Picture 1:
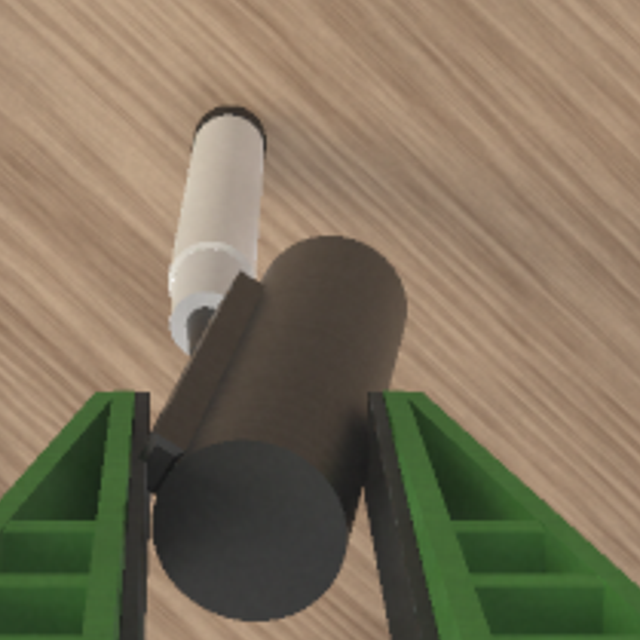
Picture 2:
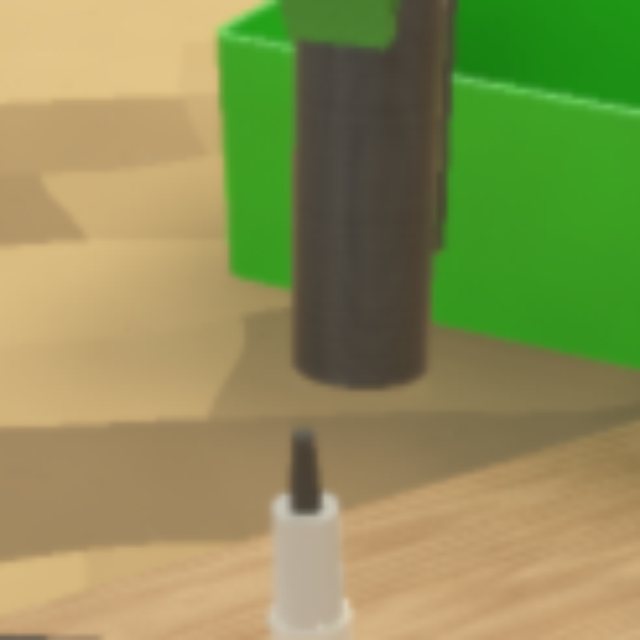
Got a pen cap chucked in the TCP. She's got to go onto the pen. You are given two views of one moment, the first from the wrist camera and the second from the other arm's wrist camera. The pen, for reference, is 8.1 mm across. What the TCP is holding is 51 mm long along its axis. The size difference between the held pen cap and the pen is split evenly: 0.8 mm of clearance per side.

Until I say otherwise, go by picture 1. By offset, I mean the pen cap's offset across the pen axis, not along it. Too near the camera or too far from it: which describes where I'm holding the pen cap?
Too near the camera.
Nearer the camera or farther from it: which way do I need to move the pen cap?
Farther from it.
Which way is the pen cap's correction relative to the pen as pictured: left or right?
Left
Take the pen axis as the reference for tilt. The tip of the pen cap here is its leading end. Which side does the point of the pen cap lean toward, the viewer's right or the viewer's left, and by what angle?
The viewer's right, 7°
